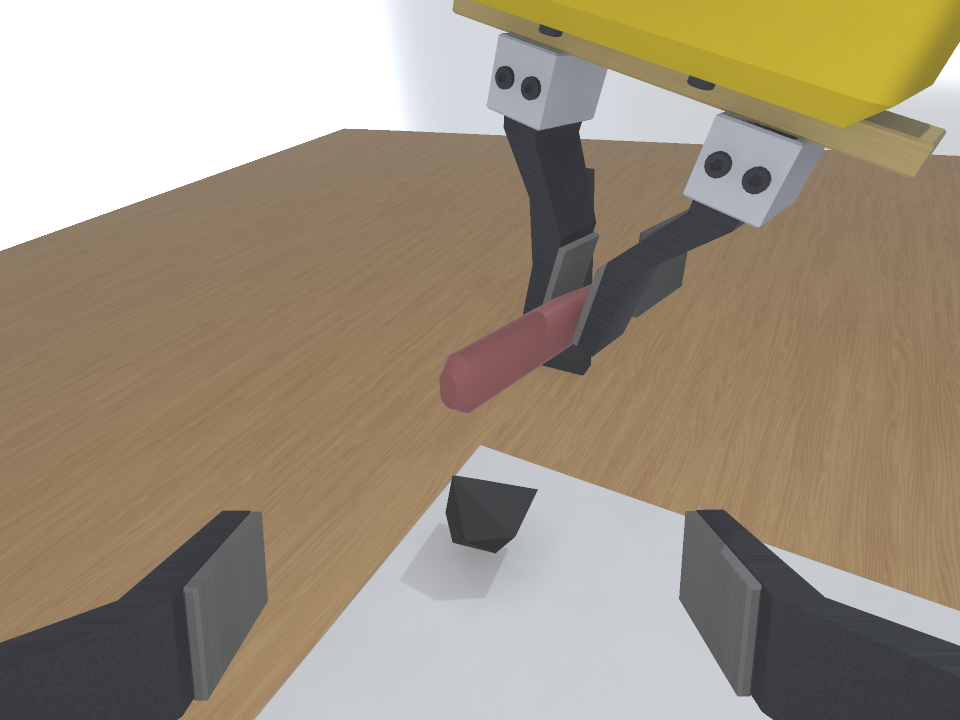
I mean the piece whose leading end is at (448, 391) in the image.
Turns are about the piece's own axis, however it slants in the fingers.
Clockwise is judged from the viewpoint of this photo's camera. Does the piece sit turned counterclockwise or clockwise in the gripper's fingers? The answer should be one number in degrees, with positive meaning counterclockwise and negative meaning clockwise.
15
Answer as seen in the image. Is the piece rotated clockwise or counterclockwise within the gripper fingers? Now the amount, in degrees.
15 degrees counterclockwise
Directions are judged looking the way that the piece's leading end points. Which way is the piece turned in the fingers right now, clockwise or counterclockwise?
Clockwise
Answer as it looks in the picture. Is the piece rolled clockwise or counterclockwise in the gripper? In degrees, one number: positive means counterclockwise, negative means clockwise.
15
